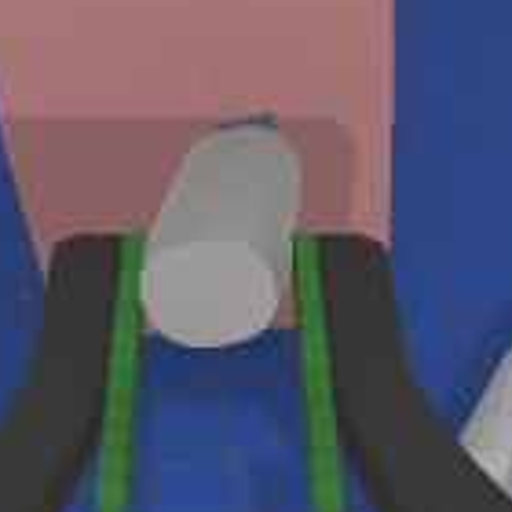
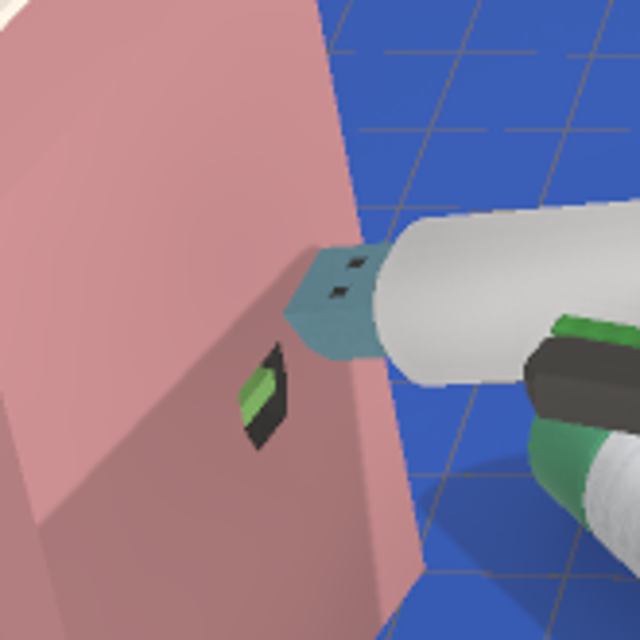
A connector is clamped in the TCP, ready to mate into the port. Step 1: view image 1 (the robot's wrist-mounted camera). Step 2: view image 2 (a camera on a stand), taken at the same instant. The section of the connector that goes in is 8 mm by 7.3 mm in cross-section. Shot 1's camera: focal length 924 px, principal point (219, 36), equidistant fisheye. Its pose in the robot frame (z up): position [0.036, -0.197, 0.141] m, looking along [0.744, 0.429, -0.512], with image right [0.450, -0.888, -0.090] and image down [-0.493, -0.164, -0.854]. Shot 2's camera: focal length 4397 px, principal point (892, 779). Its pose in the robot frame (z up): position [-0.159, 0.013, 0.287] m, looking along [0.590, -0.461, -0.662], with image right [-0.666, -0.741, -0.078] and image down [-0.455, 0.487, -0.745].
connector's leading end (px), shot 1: (250, 142)
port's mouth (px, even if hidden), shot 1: (252, 171)
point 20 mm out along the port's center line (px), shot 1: (256, 265)
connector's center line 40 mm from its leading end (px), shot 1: (211, 282)
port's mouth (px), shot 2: (265, 400)
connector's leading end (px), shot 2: (321, 309)
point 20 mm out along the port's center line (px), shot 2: (464, 435)
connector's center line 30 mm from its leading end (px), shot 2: (585, 291)
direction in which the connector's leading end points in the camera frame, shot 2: [-0.82, -0.01, 0.57]
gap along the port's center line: 7.6 mm
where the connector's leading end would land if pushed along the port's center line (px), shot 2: (245, 296)
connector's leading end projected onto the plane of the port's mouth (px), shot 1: (249, 110)
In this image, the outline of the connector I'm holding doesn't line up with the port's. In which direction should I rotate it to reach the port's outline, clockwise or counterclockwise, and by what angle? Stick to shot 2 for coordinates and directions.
Clockwise, 12.4°.
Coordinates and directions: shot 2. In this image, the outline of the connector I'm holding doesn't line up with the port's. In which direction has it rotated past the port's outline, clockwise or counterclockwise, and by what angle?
Counterclockwise, 12.4°.
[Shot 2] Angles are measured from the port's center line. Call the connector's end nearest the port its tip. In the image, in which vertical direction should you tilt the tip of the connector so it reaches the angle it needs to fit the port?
Up
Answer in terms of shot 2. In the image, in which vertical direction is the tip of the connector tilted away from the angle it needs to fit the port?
Down
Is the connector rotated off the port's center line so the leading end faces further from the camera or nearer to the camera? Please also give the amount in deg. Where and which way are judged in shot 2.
further, 16.2 degrees
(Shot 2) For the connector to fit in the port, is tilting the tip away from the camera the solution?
No
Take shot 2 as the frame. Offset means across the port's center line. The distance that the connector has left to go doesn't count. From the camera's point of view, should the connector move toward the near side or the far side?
Toward the far side.
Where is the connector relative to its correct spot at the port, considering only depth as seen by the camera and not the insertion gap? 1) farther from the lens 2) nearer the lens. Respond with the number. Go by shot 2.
2
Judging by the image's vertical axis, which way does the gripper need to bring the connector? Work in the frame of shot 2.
Down
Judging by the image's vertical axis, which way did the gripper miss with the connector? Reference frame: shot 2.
Up
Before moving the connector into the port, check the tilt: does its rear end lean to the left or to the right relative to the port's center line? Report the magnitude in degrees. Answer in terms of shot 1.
left, 6.3 degrees
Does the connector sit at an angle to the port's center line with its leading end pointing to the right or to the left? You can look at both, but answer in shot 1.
right
